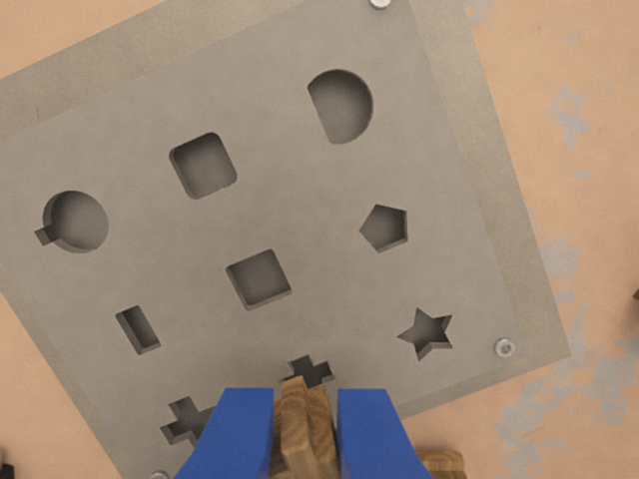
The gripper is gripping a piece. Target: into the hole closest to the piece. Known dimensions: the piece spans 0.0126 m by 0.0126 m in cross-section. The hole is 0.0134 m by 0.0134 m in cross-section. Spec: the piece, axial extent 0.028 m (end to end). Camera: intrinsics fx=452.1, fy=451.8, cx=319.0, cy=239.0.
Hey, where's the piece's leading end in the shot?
(300, 401)

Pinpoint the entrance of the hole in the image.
(308, 380)

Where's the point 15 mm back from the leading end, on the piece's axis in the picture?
(303, 437)

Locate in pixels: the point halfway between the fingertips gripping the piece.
(305, 429)

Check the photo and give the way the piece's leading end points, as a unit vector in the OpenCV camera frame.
[-0.08, -0.13, 0.99]

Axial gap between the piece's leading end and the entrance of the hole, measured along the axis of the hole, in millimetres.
14.1 mm

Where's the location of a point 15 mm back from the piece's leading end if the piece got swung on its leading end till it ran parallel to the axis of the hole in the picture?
(299, 445)

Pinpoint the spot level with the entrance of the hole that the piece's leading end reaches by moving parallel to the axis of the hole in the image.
(301, 369)

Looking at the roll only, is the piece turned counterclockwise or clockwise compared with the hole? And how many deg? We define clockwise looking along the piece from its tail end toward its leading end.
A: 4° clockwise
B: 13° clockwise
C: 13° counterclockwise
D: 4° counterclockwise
A

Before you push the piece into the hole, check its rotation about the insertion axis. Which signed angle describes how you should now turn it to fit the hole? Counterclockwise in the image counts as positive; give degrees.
+4°

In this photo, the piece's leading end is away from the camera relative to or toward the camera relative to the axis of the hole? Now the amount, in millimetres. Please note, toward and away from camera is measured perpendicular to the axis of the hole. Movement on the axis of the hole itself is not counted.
toward, 3.4 mm

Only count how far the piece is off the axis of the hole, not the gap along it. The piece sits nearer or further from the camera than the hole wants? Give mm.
Nearer, 3.4 mm.

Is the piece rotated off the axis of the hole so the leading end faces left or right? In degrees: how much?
left, 3°

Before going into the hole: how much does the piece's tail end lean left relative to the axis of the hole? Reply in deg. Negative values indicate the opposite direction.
-3

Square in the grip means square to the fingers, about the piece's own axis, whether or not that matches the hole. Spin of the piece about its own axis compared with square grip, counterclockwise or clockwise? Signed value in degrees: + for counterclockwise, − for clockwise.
20

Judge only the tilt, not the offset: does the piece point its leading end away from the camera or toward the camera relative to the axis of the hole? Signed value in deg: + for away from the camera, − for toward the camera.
7

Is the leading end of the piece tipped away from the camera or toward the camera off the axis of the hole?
away

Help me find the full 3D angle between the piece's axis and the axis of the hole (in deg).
8°
